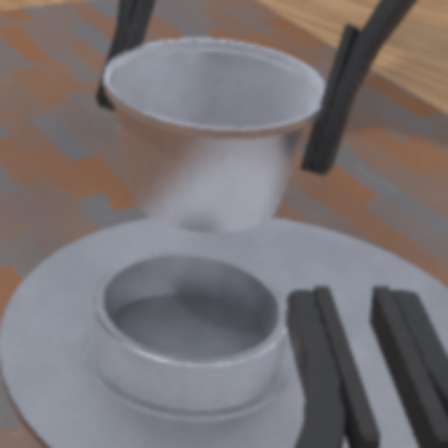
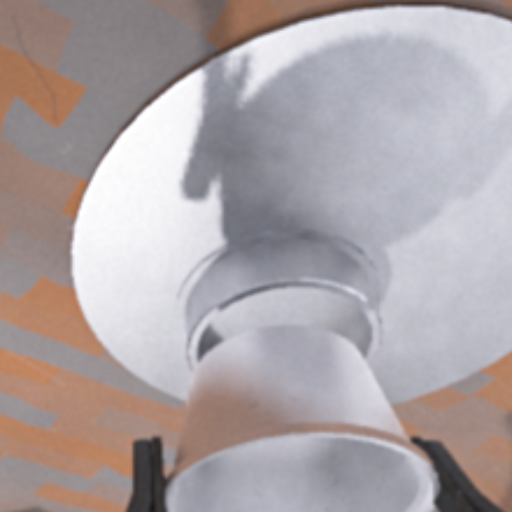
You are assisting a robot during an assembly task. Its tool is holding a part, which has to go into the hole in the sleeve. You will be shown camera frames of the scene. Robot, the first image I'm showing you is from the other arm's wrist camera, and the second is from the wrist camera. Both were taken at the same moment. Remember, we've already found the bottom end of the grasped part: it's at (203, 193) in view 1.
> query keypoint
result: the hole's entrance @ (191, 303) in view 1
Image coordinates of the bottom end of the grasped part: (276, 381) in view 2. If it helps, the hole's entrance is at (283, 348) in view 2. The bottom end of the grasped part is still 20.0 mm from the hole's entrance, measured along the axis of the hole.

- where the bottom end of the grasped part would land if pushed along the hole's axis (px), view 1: (195, 267)
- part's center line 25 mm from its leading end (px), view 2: (293, 494)
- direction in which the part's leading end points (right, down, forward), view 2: [0.01, -0.78, 0.62]
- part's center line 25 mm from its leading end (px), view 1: (214, 92)
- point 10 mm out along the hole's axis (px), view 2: (289, 383)
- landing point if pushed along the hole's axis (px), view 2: (264, 307)
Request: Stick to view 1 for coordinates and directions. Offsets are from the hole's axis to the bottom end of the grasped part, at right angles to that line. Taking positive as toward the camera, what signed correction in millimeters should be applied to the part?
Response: +14.8 mm
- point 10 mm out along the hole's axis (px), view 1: (195, 266)
